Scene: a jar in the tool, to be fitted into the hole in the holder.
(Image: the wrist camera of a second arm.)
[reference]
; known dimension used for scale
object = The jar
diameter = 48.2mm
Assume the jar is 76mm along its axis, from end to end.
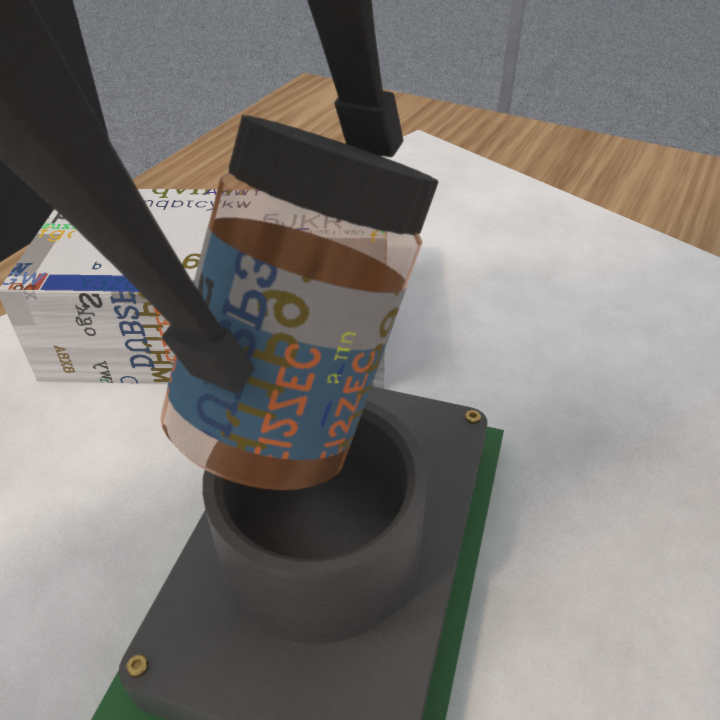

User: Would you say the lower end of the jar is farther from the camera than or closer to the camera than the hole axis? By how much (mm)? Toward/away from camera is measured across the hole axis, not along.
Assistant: Farther, 4.5 mm
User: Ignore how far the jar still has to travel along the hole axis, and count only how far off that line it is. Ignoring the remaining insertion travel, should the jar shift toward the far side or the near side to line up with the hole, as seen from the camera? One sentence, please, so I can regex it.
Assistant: It should shift toward the near side.
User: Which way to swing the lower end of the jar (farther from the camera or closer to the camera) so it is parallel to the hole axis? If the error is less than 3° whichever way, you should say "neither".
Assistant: Farther
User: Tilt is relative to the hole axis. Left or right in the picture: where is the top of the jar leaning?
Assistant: Right
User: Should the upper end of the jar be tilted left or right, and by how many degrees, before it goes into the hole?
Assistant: Left, 22 degrees
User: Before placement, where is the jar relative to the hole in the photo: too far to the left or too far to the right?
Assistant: It's too far to the left.
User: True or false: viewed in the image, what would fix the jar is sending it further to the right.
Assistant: True
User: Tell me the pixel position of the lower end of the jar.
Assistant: [253, 439]
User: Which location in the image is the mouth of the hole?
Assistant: [315, 472]
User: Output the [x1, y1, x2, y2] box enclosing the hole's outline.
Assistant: [221, 404, 407, 553]
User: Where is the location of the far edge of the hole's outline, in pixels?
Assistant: [304, 405]
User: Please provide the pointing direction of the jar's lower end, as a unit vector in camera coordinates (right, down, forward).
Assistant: [-0.31, 0.90, 0.32]
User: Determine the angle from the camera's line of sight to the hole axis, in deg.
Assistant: 38°
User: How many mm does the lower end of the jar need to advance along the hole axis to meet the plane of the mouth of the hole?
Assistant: 11.1 mm
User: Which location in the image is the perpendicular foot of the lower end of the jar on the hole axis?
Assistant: [312, 444]
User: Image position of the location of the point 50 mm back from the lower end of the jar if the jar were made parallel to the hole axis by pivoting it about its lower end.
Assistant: [227, 283]
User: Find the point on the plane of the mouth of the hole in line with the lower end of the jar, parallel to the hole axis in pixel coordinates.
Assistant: [257, 466]
